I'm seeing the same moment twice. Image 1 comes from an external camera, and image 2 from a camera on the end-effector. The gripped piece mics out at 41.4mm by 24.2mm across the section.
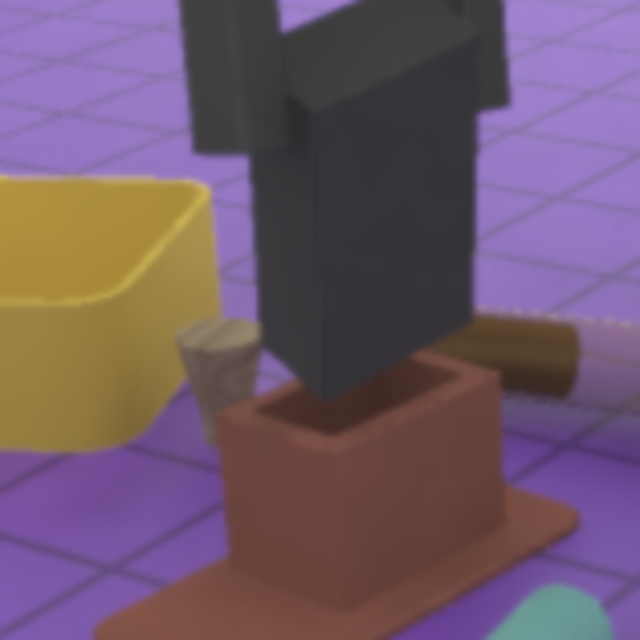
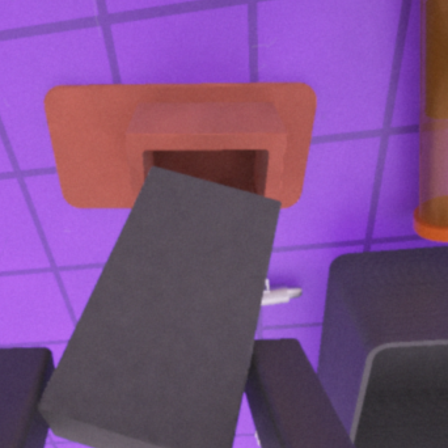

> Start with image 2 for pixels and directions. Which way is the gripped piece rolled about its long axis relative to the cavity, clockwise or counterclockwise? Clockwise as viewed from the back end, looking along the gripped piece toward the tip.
Clockwise
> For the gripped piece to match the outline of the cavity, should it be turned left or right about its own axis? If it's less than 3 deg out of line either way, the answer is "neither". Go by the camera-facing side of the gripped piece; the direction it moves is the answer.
Left
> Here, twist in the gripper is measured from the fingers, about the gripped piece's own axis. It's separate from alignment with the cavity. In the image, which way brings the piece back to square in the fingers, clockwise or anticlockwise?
anticlockwise
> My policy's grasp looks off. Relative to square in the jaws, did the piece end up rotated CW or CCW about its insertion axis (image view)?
CW
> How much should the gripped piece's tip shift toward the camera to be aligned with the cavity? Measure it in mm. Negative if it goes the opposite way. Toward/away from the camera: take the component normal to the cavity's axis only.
2
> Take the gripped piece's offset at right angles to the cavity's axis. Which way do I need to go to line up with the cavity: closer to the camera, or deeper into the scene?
Closer to the camera.
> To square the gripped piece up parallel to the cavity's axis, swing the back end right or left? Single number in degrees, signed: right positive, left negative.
14.6
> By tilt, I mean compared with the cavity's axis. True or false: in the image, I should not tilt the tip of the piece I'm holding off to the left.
False
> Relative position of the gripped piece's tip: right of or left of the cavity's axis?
Right
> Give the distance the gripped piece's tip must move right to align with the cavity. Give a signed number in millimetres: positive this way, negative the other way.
-1
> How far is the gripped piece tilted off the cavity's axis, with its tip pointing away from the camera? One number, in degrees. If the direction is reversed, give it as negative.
-16.6
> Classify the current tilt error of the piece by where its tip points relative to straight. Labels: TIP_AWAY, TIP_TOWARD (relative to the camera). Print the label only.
TIP_TOWARD
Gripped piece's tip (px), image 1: (367, 332)
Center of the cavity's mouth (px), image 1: (359, 392)
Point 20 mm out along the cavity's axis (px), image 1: (353, 307)
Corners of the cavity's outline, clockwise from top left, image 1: (249, 410), (383, 350), (466, 374), (332, 438)
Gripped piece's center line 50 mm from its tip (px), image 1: (364, 153)
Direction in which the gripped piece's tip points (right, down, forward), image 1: [-0.02, 0.73, 0.68]
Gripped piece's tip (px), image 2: (210, 210)
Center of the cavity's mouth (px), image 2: (204, 185)
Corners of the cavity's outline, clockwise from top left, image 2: (141, 150), (270, 149), (262, 217), (147, 217)
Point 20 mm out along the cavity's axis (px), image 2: (205, 212)
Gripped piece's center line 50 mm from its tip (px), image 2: (166, 342)
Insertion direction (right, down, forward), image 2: [0.04, -0.61, 0.79]
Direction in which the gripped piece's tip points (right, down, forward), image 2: [0.27, -0.79, 0.55]
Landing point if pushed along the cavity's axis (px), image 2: (209, 191)
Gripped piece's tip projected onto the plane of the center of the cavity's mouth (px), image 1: (371, 392)
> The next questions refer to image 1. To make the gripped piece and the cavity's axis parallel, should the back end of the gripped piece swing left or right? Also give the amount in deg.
Left, 2.0 deg
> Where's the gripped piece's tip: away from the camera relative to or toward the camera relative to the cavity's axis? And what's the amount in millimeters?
Toward, 1 mm
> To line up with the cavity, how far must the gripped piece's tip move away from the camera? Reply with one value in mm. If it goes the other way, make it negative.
1
